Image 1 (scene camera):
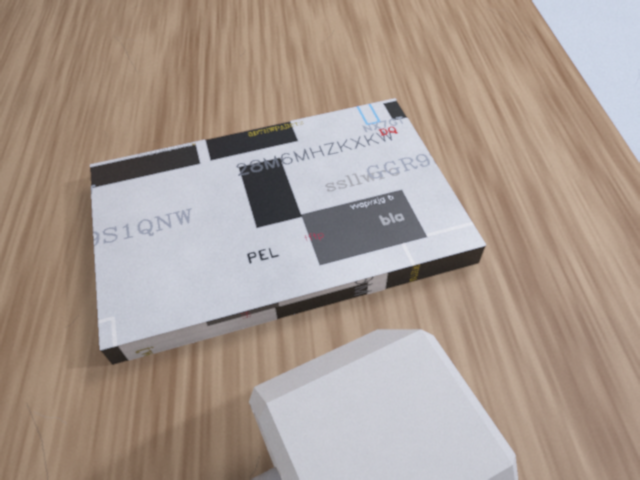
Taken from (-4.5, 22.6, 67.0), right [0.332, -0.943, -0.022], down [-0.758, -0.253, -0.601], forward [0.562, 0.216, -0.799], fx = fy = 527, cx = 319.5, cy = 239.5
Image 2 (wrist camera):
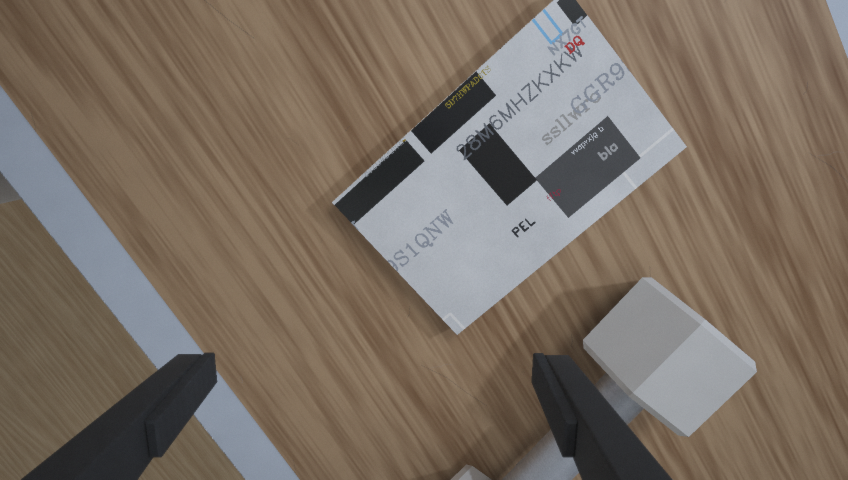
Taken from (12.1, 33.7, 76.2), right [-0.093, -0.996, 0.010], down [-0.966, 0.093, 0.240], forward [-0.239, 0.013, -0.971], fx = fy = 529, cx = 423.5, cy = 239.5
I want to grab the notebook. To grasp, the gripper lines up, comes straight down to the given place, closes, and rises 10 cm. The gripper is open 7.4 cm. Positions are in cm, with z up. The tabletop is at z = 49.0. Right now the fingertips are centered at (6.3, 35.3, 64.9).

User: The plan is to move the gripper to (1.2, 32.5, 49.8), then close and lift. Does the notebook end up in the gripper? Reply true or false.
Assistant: false

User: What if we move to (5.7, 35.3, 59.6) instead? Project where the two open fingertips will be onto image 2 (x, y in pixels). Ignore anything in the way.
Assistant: (278, 308) and (500, 309)

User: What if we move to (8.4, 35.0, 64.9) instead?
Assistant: (211, 283) and (539, 284)
